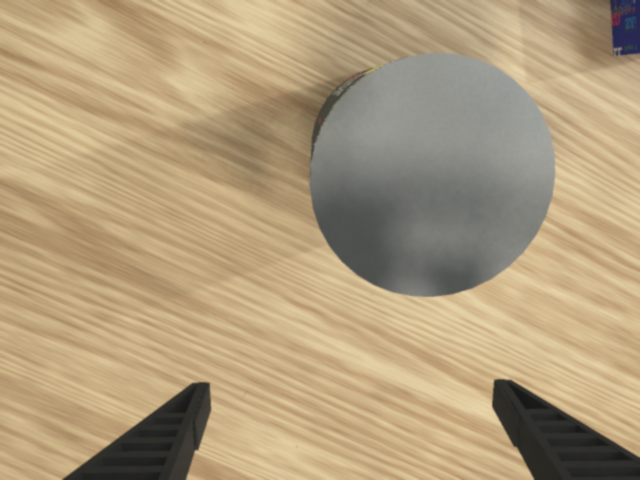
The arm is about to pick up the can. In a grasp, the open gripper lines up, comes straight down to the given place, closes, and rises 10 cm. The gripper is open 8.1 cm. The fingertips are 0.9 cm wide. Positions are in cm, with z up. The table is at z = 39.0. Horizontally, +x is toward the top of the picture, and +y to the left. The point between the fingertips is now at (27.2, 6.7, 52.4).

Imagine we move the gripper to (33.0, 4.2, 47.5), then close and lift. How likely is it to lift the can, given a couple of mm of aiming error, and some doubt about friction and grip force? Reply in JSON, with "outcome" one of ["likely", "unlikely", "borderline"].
{"outcome": "likely"}

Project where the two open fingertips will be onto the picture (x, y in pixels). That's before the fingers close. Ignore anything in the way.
(298, 172) and (533, 170)

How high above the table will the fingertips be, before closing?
8.5 cm

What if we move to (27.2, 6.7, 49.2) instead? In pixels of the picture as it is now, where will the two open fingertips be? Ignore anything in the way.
(226, 347) and (465, 345)

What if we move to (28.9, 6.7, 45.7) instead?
(238, 270) and (445, 268)

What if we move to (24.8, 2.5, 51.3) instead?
(351, 446) and (606, 444)

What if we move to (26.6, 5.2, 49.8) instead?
(270, 372) and (513, 369)

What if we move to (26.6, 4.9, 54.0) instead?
(268, 450) and (576, 446)

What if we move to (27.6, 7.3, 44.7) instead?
(227, 291) and (422, 290)

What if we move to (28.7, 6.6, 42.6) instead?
(249, 251) and (432, 250)
